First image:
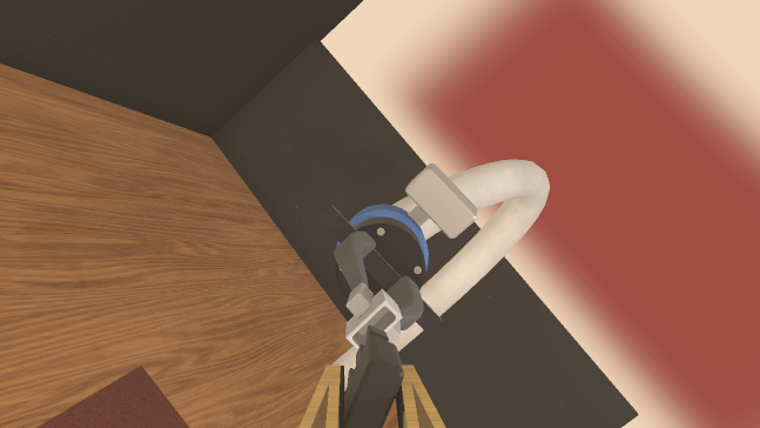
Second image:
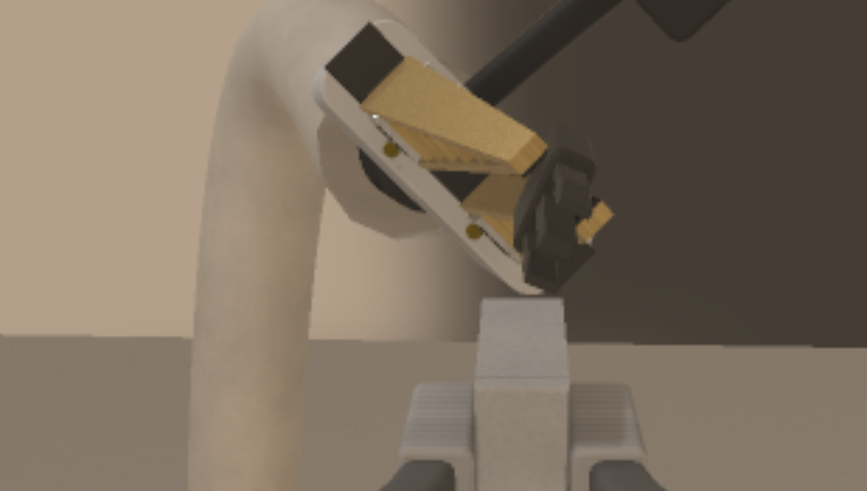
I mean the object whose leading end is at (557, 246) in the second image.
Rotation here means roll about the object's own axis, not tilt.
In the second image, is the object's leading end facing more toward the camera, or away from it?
Toward
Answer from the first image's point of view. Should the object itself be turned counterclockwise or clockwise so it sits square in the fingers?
Counterclockwise
